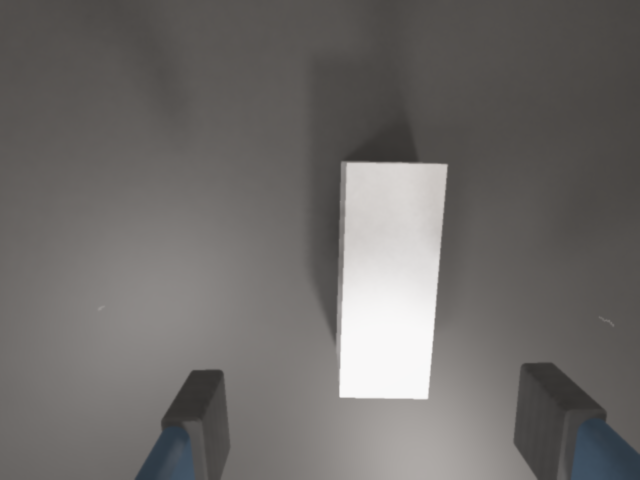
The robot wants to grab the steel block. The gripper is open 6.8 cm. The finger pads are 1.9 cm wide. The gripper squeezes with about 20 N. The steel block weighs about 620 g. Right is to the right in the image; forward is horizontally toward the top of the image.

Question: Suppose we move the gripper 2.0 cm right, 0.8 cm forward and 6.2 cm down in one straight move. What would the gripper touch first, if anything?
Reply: Nothing

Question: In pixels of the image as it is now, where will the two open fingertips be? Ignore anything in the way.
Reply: (317, 289) and (491, 285)

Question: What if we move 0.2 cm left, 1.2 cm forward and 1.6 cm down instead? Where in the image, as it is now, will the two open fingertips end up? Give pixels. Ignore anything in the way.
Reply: (232, 332) and (483, 326)

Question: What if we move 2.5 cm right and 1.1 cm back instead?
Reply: (333, 449) and (616, 444)
